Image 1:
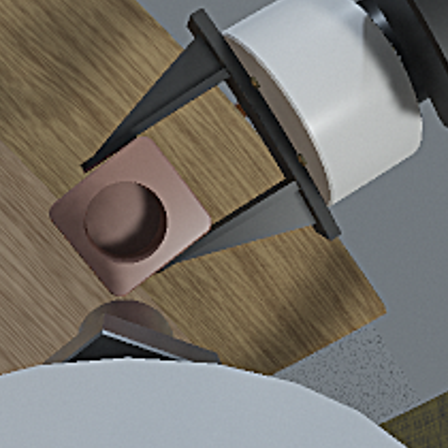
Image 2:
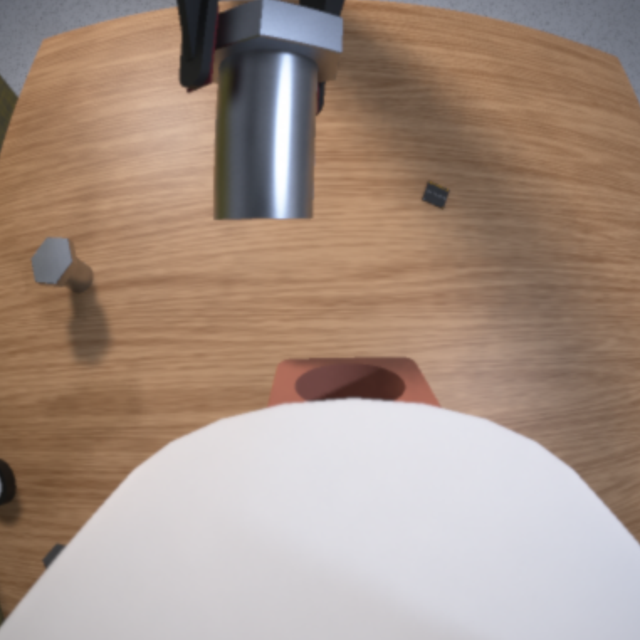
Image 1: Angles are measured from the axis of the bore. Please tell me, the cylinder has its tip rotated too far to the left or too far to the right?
Too far to the right.

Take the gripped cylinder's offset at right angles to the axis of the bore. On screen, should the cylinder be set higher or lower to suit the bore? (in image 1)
higher

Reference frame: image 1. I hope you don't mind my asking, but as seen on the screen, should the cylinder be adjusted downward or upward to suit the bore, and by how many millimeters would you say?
Upward, 33.7 mm

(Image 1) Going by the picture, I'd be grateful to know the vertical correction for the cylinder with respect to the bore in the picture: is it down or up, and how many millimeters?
Up, 33.7 mm

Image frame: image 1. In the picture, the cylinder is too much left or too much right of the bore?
Too much left

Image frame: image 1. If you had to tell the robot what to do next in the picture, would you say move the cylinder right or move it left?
I'd say move it right.
